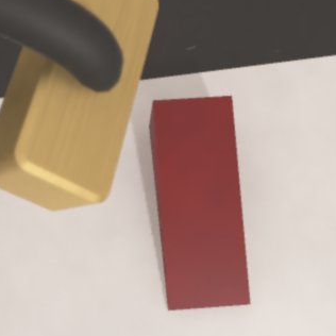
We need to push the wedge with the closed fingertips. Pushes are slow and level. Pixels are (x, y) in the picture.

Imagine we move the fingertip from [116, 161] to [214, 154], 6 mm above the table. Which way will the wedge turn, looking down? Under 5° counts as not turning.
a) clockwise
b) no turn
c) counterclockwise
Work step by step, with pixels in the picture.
In the picture, it goes mostly right.
The center of mass is at [195, 178].
The push's line passes above the center of mass.
Pushing right, above the center of mass, turns it clockwise.
Answer: a
